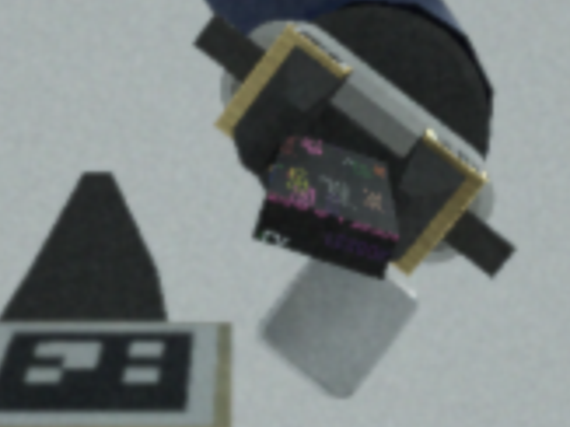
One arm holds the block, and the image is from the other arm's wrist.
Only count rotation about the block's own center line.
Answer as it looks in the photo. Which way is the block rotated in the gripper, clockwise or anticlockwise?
Anticlockwise
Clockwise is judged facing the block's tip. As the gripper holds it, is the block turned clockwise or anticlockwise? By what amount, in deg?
20° anticlockwise
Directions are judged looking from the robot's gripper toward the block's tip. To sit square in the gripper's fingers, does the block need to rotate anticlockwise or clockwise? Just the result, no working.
Anticlockwise
